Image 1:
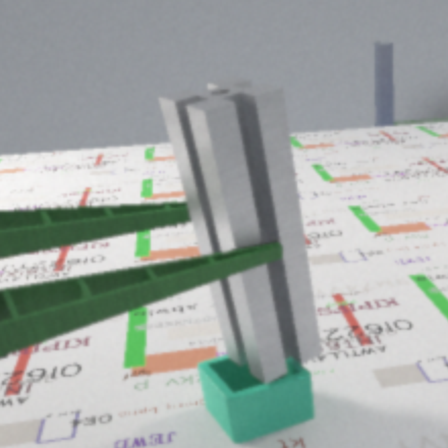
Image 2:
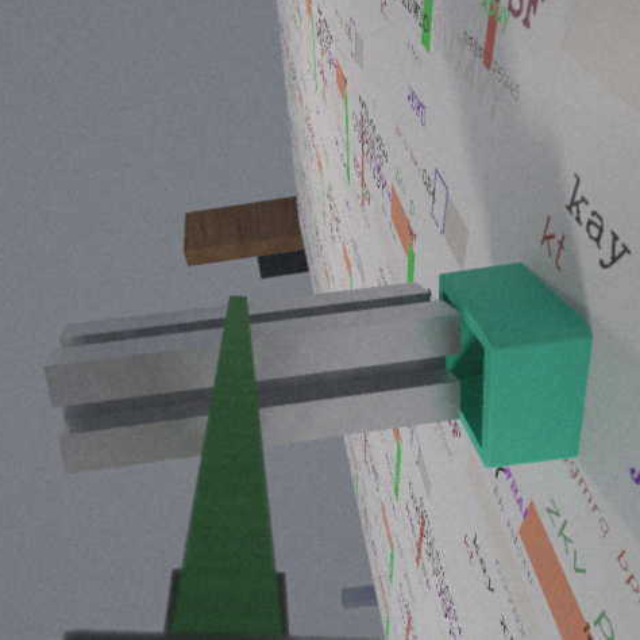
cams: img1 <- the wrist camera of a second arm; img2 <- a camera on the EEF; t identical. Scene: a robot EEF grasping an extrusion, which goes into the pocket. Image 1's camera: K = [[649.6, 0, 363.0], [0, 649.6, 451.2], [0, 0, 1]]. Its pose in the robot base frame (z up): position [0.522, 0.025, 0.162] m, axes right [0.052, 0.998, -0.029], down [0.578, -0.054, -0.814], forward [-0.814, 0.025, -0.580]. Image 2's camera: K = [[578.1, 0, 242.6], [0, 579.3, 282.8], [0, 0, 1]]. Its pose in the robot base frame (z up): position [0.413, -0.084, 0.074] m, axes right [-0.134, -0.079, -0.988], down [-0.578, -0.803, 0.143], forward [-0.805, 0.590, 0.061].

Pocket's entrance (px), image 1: (253, 368)
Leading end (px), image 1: (274, 355)
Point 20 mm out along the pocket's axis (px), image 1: (247, 325)
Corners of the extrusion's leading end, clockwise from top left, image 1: (227, 356), (282, 328), (322, 353), (265, 384)
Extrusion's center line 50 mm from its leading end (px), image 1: (252, 247)
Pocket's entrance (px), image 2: (461, 365)
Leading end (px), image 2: (436, 346)
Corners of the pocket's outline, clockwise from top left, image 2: (442, 289), (484, 348), (481, 449), (443, 379)
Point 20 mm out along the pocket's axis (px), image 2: (386, 375)
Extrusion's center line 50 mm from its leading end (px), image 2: (263, 368)
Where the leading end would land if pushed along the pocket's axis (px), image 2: (448, 344)
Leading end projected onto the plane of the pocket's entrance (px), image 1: (275, 362)
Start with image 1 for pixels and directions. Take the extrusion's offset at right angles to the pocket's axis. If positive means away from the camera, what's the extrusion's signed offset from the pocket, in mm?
+3.6 mm
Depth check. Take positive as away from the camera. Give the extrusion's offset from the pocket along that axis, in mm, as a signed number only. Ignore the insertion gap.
+3.6
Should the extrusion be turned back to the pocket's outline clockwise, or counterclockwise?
clockwise
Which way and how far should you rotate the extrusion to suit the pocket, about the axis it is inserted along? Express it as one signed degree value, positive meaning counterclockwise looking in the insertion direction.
-9°
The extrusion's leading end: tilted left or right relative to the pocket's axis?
Right
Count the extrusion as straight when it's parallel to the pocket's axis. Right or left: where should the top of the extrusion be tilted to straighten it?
right
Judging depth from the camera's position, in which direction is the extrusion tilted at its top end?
Toward the camera's position
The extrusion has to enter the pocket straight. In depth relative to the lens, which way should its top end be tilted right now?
Away from the lens
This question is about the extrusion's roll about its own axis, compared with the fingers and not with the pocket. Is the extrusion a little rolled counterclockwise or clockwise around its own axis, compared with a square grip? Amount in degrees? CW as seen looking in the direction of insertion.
Counterclockwise, 10°
